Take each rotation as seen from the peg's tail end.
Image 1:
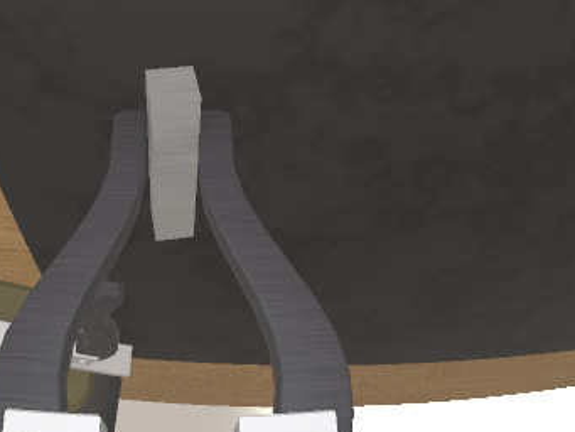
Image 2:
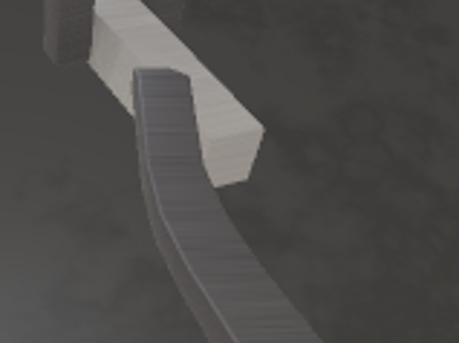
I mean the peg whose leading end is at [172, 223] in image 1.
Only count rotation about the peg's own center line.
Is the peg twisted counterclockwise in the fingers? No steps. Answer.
yes
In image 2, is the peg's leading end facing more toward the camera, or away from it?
toward
